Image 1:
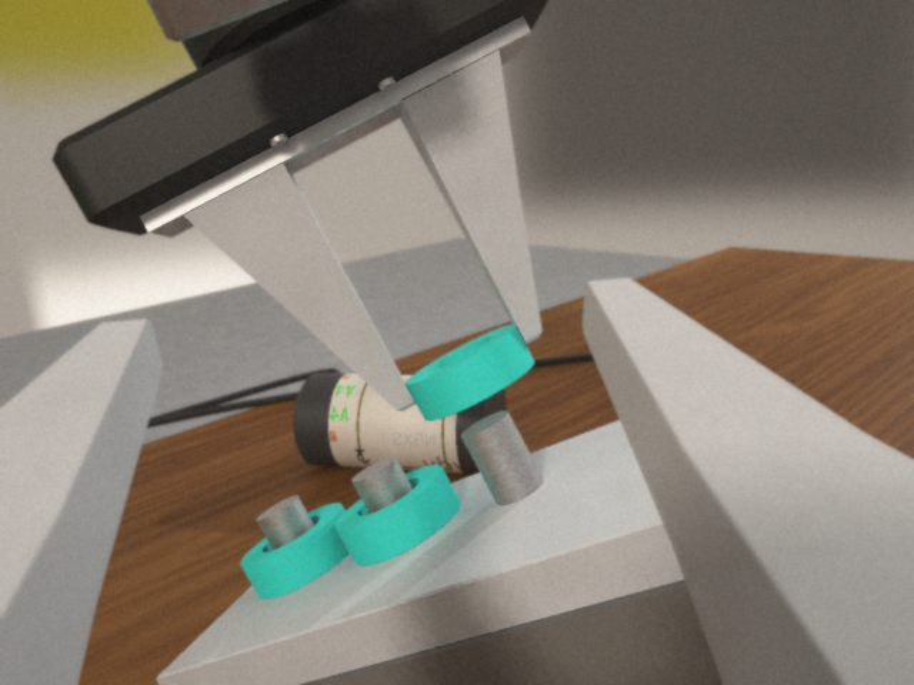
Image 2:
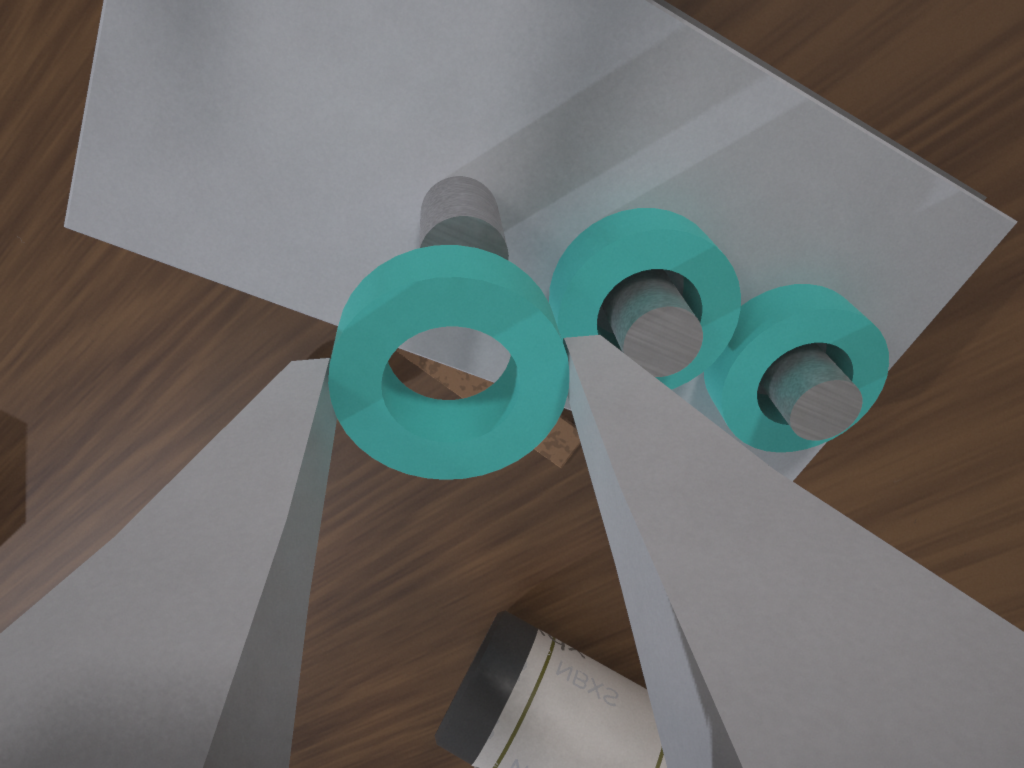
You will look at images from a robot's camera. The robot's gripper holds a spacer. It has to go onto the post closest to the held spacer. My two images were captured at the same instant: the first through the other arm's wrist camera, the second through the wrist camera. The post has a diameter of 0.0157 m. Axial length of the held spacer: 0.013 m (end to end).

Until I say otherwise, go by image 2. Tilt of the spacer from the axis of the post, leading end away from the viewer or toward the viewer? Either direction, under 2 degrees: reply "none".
none
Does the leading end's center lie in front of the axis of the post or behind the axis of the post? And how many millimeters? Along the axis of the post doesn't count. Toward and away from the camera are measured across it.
Behind, 13.3 mm
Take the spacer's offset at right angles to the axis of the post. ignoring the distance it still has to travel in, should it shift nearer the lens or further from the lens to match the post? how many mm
nearer the lens, 13.3 mm
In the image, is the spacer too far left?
Yes
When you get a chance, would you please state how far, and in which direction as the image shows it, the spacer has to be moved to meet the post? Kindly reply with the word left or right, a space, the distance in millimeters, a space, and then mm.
right 3.5 mm
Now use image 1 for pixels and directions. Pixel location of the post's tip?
(484, 423)
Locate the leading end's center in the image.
(479, 390)
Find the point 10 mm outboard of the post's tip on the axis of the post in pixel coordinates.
(468, 394)
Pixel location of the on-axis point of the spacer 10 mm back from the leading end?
(464, 362)
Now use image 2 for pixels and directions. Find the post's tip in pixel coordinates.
(464, 259)
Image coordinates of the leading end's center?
(449, 347)
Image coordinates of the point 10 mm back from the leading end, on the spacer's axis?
(451, 378)
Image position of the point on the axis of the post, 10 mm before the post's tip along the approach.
(466, 283)
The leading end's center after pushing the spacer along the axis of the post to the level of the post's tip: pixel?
(448, 328)
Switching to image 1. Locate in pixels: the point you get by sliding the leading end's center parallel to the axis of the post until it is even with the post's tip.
(490, 410)
